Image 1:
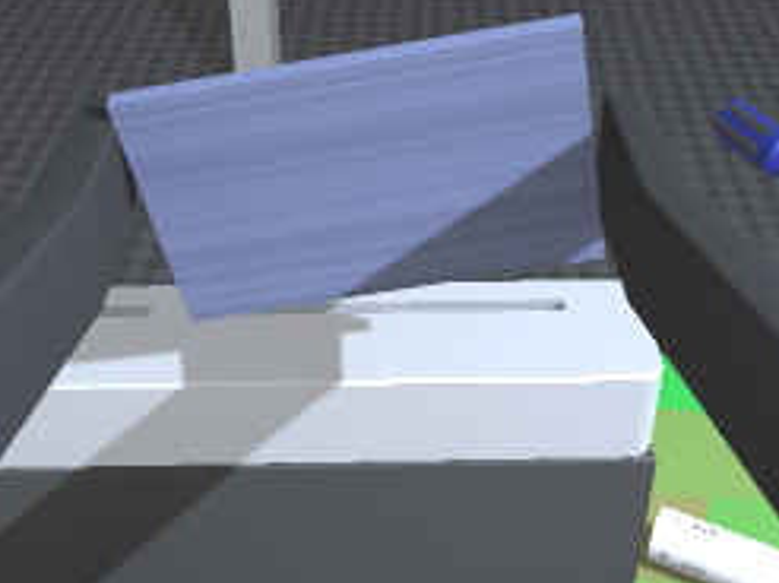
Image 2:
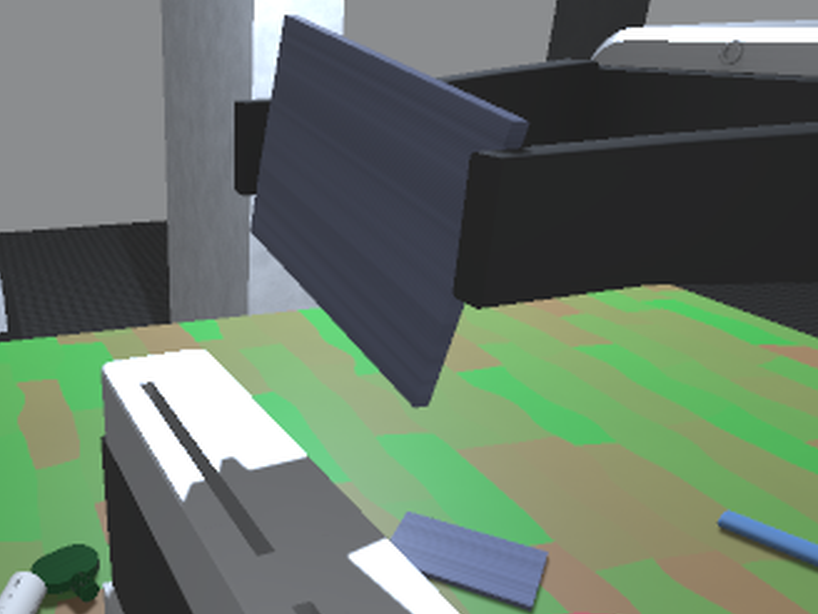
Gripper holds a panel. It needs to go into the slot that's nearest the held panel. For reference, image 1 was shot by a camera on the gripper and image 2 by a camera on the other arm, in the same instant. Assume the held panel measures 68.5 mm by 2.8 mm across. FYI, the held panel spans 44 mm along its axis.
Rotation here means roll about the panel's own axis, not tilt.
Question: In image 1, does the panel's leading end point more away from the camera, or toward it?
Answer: Away
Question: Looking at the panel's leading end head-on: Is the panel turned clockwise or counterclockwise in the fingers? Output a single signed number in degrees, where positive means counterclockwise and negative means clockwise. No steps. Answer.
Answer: -0.4
